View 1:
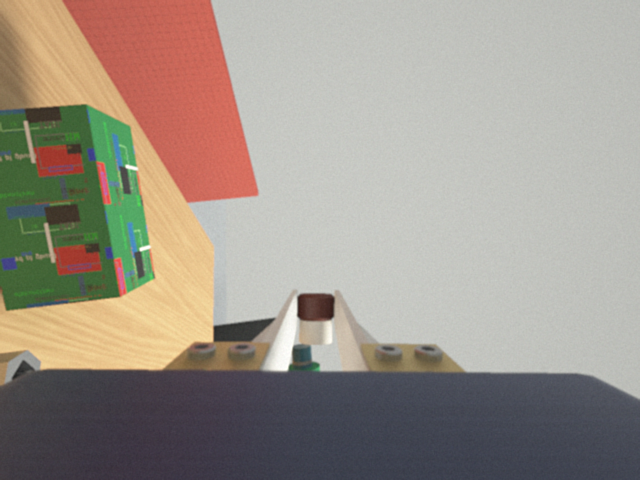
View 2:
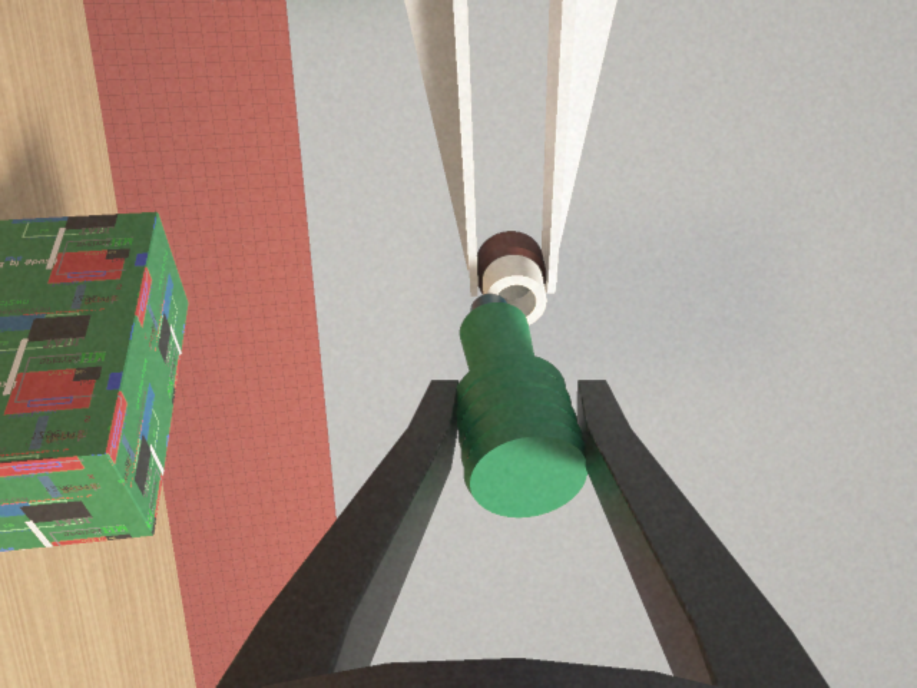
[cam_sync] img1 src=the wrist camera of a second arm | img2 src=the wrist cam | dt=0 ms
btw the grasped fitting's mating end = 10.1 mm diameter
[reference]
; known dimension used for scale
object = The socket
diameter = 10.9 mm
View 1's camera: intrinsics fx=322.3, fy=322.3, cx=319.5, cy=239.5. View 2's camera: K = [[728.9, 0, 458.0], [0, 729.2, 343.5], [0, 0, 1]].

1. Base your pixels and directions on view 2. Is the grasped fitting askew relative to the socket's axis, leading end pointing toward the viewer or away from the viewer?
Toward
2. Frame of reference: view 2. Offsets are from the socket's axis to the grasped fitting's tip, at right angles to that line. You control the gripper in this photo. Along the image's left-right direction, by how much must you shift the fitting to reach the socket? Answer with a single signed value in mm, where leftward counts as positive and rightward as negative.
-7 mm
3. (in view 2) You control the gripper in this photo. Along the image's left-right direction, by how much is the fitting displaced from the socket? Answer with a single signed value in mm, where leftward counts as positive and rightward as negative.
+7 mm
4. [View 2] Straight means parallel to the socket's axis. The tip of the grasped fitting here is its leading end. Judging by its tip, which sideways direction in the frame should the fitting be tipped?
Right
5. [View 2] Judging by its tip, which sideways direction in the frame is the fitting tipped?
Left
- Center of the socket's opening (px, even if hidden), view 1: [315, 341]
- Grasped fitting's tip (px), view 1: [301, 346]
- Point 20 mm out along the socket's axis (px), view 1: [314, 382]
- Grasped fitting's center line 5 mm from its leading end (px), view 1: [301, 356]
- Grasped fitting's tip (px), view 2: [488, 308]
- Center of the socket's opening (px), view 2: [515, 302]
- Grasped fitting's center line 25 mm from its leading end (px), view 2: [503, 368]
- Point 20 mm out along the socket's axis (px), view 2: [521, 347]
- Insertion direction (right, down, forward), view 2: [-0.01, -0.59, 0.81]
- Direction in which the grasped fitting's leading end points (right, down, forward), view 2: [-0.10, -0.61, 0.79]
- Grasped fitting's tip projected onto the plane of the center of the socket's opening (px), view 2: [488, 303]
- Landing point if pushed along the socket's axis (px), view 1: [301, 341]
